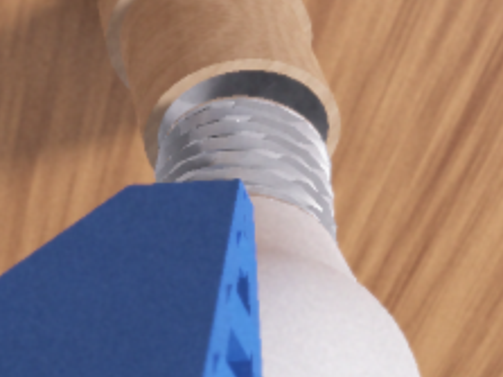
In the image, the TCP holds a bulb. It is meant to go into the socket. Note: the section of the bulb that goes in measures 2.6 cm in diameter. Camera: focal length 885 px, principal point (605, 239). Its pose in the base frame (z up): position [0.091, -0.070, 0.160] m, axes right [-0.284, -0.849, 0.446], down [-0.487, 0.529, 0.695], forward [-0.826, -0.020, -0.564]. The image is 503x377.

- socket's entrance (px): (247, 136)
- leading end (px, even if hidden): (247, 160)
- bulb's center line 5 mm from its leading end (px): (246, 179)
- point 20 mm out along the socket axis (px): (276, 219)
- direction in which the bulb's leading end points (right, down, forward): [-0.27, -0.65, 0.71]
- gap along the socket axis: 0.52 cm
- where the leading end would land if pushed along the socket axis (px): (240, 140)
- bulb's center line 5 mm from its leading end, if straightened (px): (254, 181)
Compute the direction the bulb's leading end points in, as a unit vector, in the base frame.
[-0.20, -0.13, -0.97]
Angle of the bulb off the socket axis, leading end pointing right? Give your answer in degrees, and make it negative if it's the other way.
+11
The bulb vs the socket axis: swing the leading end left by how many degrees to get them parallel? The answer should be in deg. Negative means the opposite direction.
+11
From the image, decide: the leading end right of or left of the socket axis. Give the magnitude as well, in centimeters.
0.12 cm left
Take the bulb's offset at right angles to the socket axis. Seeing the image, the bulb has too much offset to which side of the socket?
The left
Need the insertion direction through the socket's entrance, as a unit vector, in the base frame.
[0.00, 0.00, -1.00]
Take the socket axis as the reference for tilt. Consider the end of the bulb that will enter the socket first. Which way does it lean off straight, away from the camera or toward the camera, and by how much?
Away from the camera, 8°
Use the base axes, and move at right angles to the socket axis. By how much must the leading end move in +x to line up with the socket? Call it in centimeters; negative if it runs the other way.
-0.02
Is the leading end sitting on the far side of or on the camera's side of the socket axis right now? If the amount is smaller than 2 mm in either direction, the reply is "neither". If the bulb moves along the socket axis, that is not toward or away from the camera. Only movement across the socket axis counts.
neither
